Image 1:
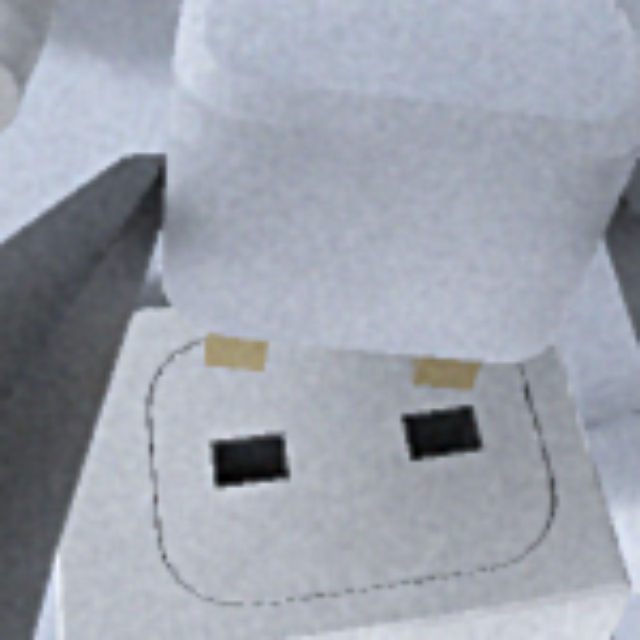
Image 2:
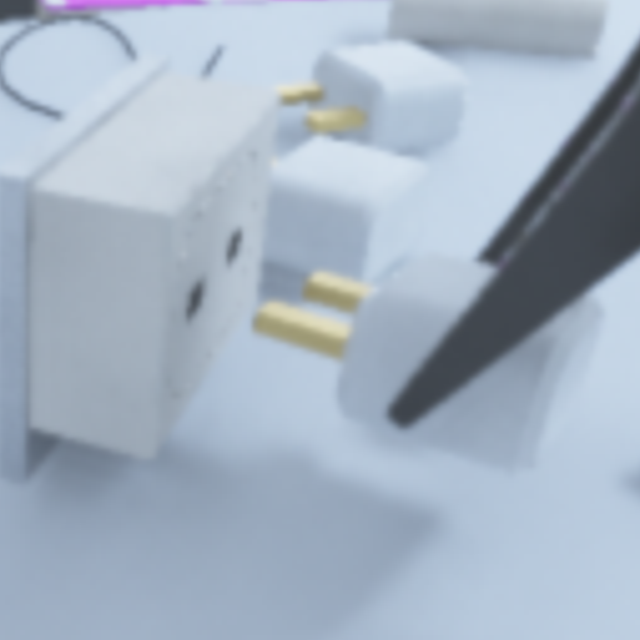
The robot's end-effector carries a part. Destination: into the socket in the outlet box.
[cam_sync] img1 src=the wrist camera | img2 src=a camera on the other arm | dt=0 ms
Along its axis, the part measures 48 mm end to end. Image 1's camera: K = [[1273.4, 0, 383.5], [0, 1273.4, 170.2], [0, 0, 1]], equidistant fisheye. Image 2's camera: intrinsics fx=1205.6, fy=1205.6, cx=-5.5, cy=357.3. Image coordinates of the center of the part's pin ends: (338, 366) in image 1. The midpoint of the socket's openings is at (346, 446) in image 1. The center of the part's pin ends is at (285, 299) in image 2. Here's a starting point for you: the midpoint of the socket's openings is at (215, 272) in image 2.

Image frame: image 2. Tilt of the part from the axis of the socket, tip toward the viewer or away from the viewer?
away

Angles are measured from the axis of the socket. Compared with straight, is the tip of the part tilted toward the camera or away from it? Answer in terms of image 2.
The tip is tilted 8° away from the camera.

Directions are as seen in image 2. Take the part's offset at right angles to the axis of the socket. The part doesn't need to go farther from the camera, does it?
No, it doesn't.

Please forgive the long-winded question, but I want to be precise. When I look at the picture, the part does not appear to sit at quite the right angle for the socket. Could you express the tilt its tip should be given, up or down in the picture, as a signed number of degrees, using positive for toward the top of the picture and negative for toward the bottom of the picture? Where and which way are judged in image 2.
-5°

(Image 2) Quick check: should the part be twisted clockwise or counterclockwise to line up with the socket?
counterclockwise

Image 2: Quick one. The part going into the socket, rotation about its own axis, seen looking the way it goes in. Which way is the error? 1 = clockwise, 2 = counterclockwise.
1

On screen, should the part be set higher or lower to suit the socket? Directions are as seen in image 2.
higher

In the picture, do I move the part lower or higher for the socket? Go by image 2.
Move it higher in the picture.
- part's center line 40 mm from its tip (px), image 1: (405, 88)
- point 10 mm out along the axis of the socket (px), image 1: (345, 400)
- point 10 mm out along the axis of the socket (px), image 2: (270, 283)
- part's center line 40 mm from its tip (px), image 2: (520, 371)
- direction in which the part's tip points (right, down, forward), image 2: [-0.81, -0.31, 0.50]
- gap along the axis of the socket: 12.8 mm
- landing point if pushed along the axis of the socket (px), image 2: (214, 284)
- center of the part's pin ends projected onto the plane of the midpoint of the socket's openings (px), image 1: (340, 426)

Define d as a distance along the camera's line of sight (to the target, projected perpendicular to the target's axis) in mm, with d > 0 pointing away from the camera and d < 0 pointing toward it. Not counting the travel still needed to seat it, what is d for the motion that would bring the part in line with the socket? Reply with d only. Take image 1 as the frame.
-2.6

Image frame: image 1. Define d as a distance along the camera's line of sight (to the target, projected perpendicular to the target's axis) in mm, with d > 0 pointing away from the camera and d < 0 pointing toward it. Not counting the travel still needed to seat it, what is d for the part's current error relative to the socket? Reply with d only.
2.6
